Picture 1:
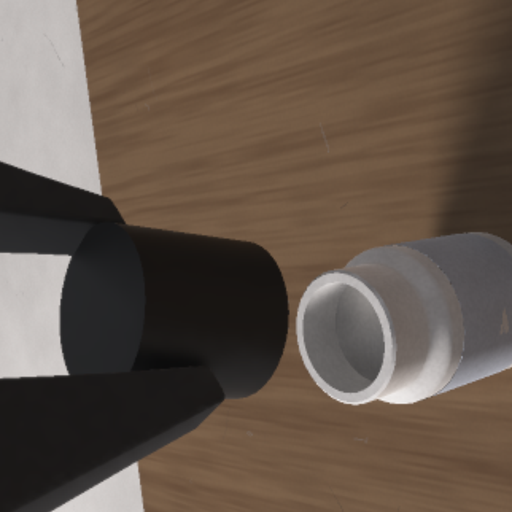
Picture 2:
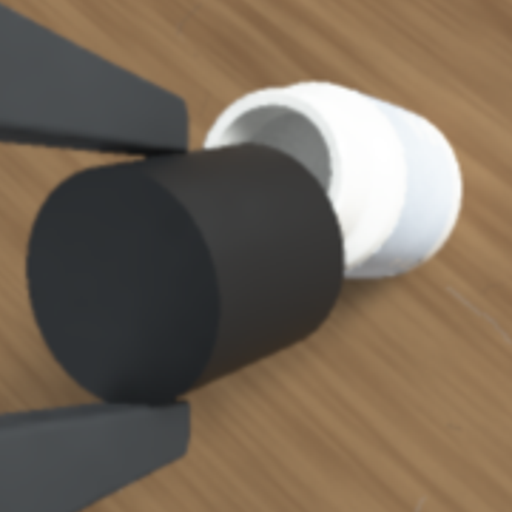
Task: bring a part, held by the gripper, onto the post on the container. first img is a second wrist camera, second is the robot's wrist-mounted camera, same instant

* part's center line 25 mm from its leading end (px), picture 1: [114, 311]
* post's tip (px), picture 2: [269, 173]
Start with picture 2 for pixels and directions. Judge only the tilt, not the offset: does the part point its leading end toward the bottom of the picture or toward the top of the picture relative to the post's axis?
up
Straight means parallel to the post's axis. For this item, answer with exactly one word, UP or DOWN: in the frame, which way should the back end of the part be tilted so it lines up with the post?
UP
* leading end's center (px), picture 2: [254, 247]
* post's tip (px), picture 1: [341, 338]
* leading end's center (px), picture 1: [239, 319]
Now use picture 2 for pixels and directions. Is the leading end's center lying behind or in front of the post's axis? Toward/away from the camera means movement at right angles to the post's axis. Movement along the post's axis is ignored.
in front
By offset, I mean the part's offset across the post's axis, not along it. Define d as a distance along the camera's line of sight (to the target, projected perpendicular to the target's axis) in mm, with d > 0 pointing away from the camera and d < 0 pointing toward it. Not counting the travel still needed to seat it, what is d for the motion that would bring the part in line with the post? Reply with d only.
6.6
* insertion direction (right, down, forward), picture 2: [0.40, 0.01, 0.92]
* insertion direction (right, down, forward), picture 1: [0.73, -0.14, 0.67]
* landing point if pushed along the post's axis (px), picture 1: [296, 307]
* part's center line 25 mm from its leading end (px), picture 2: [133, 284]
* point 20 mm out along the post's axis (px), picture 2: [197, 160]
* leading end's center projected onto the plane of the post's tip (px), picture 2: [301, 249]
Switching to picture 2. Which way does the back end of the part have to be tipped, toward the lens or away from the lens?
Toward the lens
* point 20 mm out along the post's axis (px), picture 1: [258, 359]
